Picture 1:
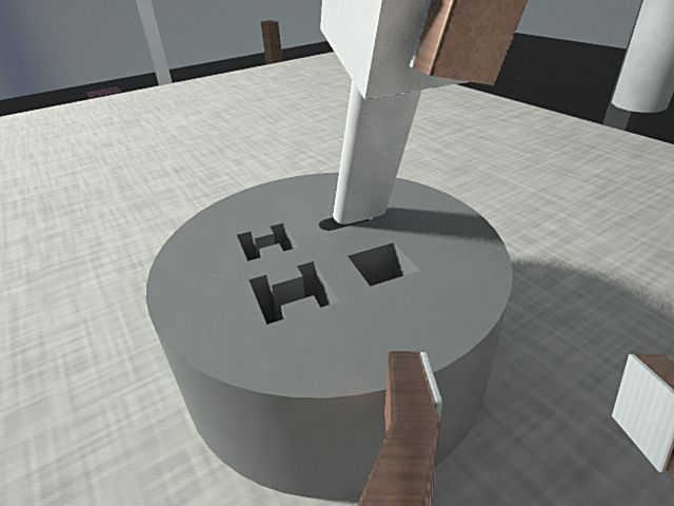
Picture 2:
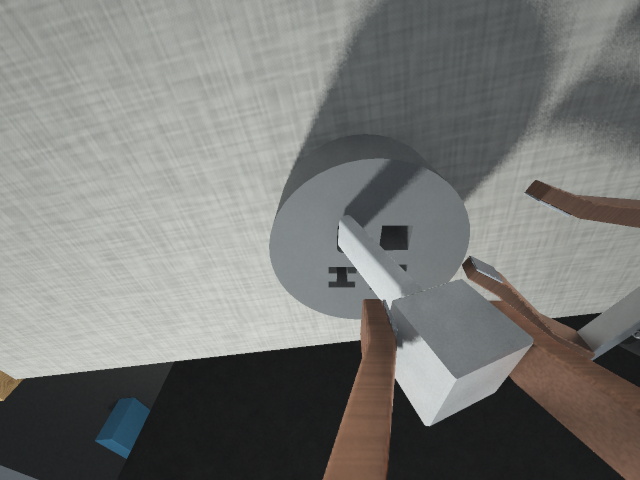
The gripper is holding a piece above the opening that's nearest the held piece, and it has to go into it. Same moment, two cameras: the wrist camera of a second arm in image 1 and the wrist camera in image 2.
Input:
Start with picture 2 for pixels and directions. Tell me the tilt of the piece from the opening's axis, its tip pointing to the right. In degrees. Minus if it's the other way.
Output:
-22
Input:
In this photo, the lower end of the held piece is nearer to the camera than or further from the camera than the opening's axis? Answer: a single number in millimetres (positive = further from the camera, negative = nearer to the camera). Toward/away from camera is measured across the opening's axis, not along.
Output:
-6.9
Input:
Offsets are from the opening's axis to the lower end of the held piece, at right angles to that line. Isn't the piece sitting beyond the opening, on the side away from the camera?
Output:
No
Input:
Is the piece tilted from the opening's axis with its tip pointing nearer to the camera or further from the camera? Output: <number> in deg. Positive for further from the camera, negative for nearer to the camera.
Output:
-4
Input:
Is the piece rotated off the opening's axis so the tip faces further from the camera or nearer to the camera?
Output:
Nearer
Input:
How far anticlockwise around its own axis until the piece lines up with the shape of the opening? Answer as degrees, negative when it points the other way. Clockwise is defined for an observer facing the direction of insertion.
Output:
1
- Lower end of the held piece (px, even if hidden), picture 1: (359, 212)
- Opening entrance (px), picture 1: (346, 220)
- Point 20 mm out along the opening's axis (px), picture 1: (344, 178)
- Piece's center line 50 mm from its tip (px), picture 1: (379, 122)
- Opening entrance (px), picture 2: (344, 238)
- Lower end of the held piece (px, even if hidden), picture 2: (344, 231)
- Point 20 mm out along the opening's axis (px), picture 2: (346, 256)
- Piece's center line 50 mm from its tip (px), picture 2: (386, 279)
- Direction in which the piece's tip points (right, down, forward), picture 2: [-0.37, -0.53, 0.76]
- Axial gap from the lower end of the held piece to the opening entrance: 1.6 mm
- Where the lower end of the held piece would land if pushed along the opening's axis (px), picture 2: (344, 229)
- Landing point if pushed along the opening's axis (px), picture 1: (360, 215)
